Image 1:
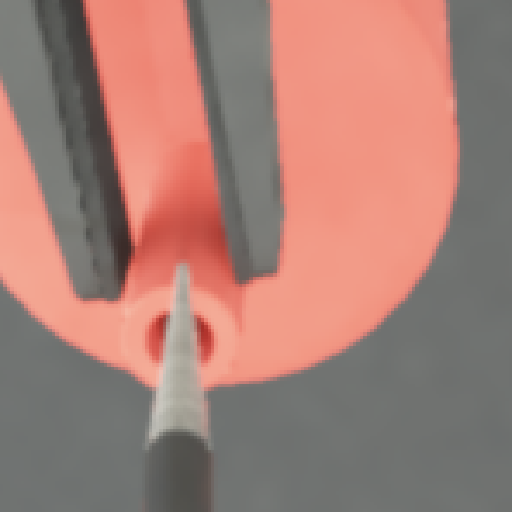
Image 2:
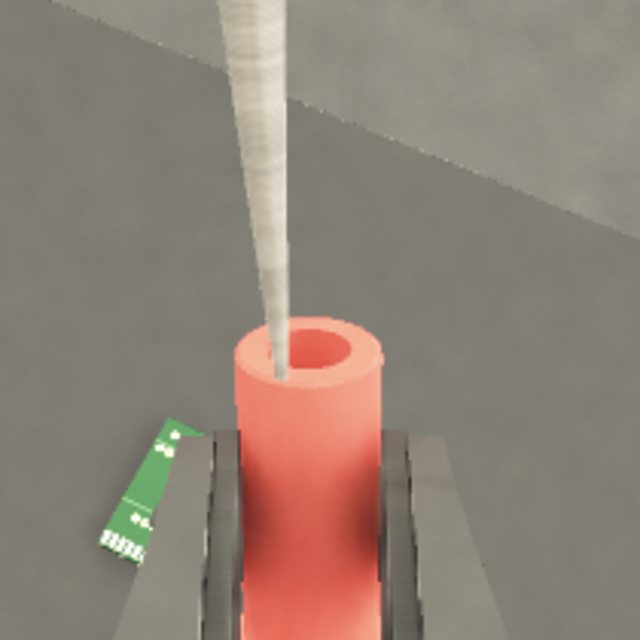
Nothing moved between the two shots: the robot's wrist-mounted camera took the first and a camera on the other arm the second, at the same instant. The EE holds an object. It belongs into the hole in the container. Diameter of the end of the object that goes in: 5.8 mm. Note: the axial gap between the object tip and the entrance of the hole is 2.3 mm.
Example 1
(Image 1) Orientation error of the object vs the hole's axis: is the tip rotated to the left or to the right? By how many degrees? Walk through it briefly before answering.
Tip at x=182, y=267
30 mm back along its center line: x=179, y=406
If it were straight, that would be at x=162, y=405
The difference has a component of 17.6 px to the right
At about 10.76 px/mm, that's 17.6 / 10.76 = 1.6 mm
Its back end leans asin(1.6 / 30) = 3° that way, so its tip points to the left
Answer: left, 3 deg
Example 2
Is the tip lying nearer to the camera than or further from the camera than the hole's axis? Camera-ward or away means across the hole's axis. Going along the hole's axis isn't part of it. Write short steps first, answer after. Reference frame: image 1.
Image 1: tip at x=182, y=267, hole at x=180, y=341
Image 2: tip at x=281, y=377, hole at x=308, y=348
Let g be the gap along the axis, d the offset away from image 1's camera, and s the offset to the right in image 1
s ≈ -0.8 mm
In image 1 it looks -7.5 mm out along the axis: 0.45 g + 0.89 d = -7.5
In image 2 it looks -2.4 mm out along the axis: 0.89 g + 0.44 d + 0.15 s = -2.4
Solving: g = 2.1 mm, d = -9.5 mm
Answer: nearer
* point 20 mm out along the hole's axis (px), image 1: x=167, y=432
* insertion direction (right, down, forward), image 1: [0.06, -0.54, 0.84]
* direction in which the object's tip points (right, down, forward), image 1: [0.01, -0.54, 0.84]
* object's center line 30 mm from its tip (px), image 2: x=253, y=26
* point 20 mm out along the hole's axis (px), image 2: x=305, y=133
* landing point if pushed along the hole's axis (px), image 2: x=282, y=401
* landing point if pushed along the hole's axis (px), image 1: x=184, y=258
